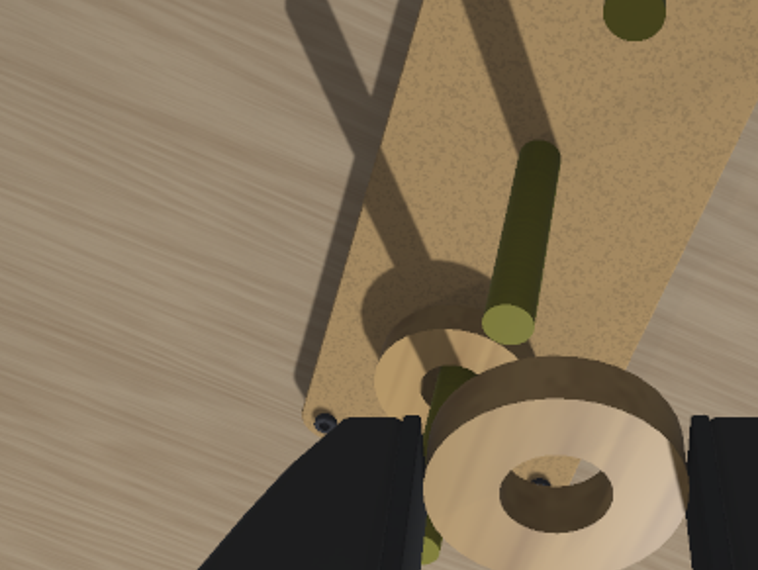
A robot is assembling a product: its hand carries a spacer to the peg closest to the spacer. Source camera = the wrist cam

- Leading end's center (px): (556, 448)
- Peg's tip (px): (508, 325)
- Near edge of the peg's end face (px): (510, 305)
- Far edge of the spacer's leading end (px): (541, 532)
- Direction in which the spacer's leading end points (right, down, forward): [0.00, -0.52, 0.86]
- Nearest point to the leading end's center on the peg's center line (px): (483, 456)
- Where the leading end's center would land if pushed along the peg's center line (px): (572, 316)
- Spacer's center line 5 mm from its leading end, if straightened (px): (552, 480)

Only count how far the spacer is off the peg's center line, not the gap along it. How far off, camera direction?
3.4 mm too close to the camera.
